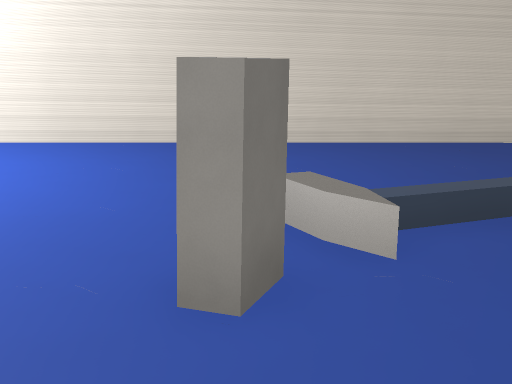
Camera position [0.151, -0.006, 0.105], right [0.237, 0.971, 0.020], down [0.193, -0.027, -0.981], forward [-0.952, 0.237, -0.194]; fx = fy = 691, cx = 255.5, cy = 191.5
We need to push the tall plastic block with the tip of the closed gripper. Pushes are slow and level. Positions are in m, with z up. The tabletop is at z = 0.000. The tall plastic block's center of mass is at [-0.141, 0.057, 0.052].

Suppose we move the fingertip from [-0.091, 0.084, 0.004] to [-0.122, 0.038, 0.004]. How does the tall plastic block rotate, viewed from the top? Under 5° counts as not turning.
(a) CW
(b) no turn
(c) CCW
a
